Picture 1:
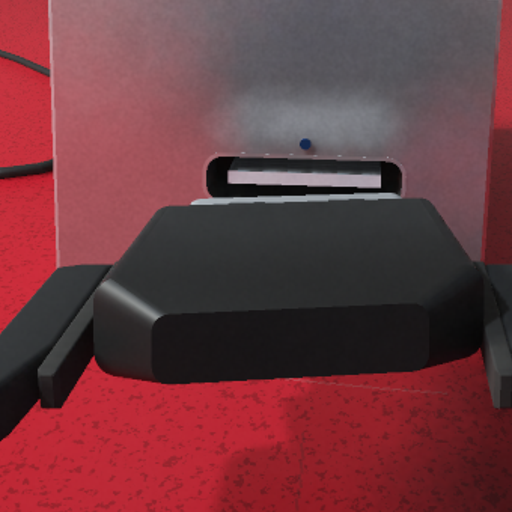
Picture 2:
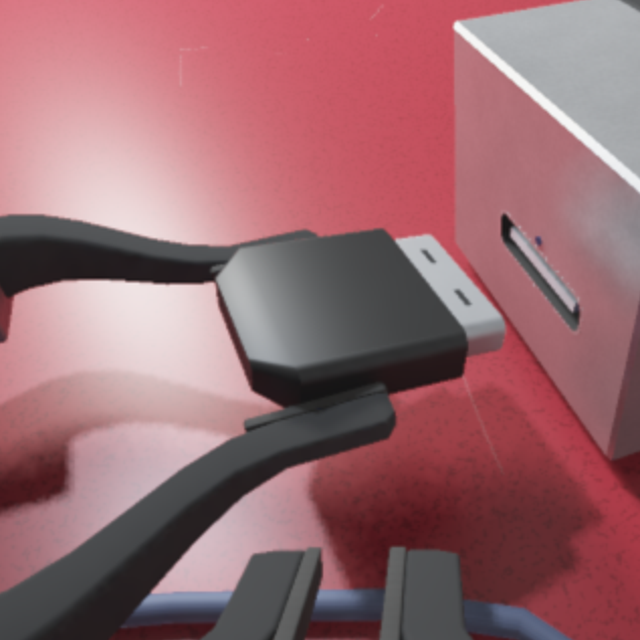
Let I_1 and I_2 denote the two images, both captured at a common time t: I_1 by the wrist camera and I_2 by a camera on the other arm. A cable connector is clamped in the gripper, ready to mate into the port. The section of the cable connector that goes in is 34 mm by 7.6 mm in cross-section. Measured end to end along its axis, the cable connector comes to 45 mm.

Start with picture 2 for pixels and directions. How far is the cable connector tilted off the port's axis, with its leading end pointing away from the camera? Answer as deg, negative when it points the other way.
9
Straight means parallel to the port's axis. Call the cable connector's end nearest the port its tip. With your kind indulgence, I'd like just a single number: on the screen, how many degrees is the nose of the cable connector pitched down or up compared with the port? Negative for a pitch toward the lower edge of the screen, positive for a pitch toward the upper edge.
-4°
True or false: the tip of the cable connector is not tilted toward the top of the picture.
True
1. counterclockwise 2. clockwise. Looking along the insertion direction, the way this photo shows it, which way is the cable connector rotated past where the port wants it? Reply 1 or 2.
1
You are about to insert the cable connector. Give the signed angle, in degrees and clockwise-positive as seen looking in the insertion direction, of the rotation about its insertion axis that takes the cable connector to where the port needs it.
+2°
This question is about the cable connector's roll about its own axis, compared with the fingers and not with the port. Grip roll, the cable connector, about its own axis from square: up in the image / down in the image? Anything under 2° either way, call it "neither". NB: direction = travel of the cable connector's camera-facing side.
neither
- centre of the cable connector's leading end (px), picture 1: (297, 219)
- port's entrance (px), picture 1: (304, 181)
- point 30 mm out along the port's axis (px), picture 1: (289, 260)
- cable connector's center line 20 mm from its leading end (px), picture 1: (295, 260)
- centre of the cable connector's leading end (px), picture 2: (462, 288)
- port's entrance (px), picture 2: (536, 268)
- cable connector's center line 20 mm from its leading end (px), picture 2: (367, 306)
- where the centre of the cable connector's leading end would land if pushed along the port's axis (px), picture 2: (536, 268)
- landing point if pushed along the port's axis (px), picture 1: (304, 181)
